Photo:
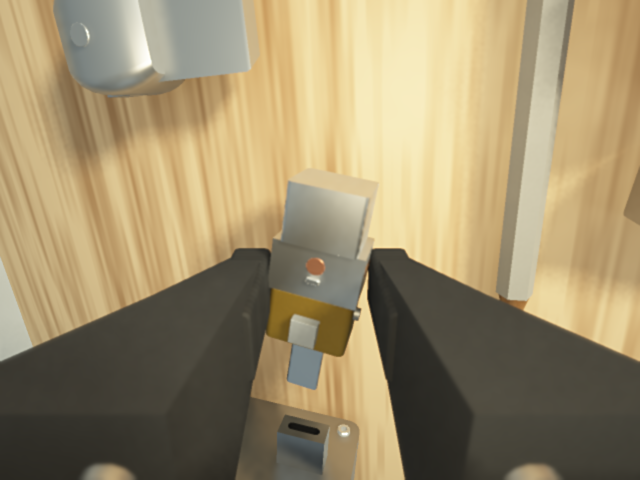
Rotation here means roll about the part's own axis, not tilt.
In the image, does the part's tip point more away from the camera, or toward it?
Away
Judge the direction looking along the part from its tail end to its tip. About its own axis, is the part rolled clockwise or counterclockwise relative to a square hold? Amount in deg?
15 degrees clockwise
